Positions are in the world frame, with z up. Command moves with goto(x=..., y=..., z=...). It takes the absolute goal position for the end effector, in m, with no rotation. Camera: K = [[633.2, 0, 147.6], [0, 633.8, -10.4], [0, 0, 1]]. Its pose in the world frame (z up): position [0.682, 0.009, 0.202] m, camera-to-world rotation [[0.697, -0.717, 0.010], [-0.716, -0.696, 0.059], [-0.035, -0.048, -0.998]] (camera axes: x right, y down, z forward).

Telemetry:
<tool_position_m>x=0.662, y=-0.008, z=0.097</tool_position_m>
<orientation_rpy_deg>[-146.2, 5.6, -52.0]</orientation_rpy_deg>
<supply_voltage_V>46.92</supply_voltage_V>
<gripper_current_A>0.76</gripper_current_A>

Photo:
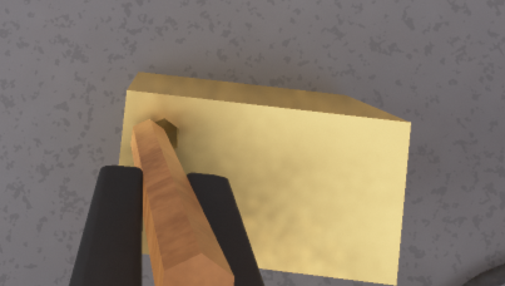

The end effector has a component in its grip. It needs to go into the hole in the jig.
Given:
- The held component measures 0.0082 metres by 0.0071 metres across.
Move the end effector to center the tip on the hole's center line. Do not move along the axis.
goto(x=0.664, y=-0.011, z=0.097)
